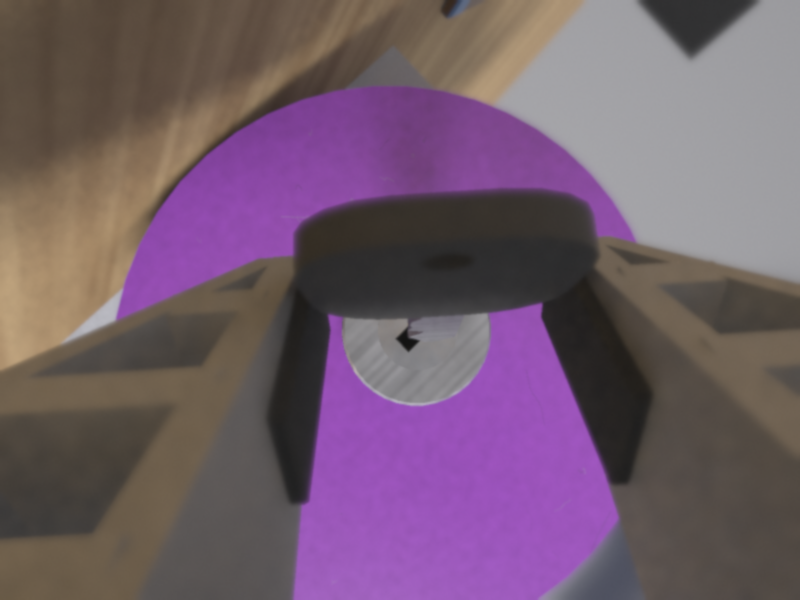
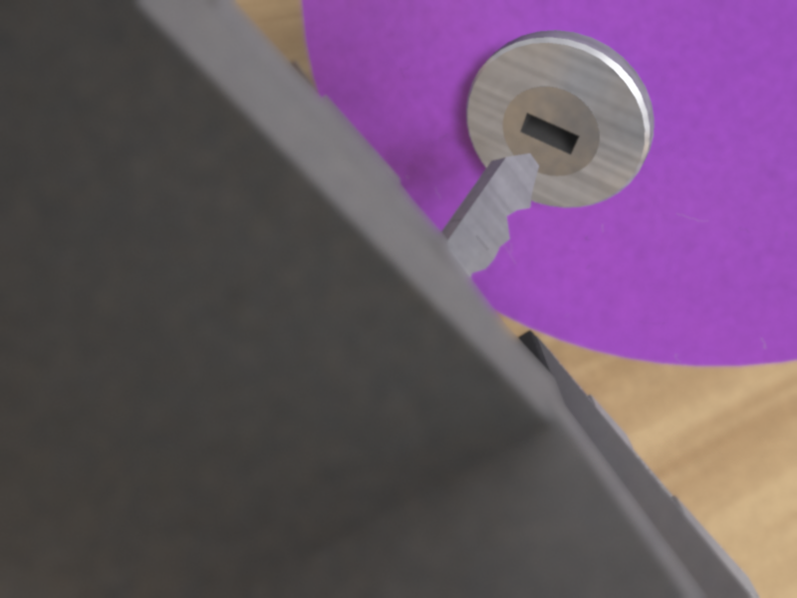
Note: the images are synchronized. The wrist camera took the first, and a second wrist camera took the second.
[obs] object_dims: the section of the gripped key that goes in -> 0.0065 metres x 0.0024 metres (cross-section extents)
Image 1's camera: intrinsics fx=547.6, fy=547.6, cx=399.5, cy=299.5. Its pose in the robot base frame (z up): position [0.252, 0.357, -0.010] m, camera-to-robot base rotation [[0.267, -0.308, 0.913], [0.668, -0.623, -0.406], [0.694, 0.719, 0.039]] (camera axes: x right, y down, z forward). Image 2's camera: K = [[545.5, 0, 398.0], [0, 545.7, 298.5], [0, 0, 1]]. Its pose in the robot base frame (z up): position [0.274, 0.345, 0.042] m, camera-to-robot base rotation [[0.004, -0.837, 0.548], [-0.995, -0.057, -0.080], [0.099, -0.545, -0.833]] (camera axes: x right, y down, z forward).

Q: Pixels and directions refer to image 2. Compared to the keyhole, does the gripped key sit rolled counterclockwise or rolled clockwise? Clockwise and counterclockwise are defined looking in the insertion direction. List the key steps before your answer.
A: Across its tip, its midline runs from [522, 155] to [531, 167]
Matched to the keyhole, that would run from [519, 157] to [534, 165]
So it's rolled about 41° clockwise
Answer: Clockwise

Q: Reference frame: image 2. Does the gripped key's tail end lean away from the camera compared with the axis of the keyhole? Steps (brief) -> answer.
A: If it were straight, the gripped key would be seen about 40° from end-on
It's seen about 54° from end-on
Its tail end leans 54 - 40 = 14° away from the camera, so its tip points towards the camera
Answer: Yes

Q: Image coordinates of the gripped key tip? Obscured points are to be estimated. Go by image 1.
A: [430, 333]

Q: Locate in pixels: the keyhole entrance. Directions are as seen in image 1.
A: [418, 329]

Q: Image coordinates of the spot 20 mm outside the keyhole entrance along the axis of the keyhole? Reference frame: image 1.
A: [442, 329]

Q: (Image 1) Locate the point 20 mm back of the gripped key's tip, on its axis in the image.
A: [435, 298]

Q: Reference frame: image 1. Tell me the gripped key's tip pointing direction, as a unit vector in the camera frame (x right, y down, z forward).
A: [0.02, 0.24, 0.97]

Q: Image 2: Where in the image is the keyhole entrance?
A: [549, 133]

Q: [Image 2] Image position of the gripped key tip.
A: [527, 161]

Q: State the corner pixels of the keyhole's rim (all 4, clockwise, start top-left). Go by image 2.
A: [527, 112], [579, 135], [570, 154], [520, 131]

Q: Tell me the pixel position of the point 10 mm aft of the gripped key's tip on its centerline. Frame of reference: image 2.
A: [483, 224]

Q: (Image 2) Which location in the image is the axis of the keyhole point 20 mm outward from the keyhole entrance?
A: [479, 234]

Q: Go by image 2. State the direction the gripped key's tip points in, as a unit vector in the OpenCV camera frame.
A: [0.55, -0.78, 0.30]

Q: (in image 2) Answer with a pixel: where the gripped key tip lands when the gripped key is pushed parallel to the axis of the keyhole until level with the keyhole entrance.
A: [550, 127]

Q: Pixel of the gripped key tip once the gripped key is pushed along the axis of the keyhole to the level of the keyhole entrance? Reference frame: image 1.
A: [422, 332]
